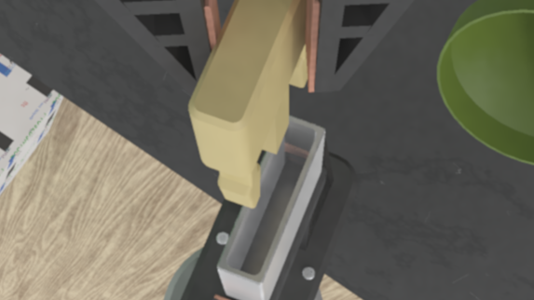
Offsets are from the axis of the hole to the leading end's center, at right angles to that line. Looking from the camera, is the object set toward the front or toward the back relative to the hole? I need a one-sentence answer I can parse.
It is set toward the back.
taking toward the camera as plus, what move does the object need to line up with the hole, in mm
+7.9 mm
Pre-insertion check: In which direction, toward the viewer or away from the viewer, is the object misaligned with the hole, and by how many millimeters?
Away from the viewer, 7.9 mm
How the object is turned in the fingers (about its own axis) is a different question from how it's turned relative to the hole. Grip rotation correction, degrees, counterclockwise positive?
+24°
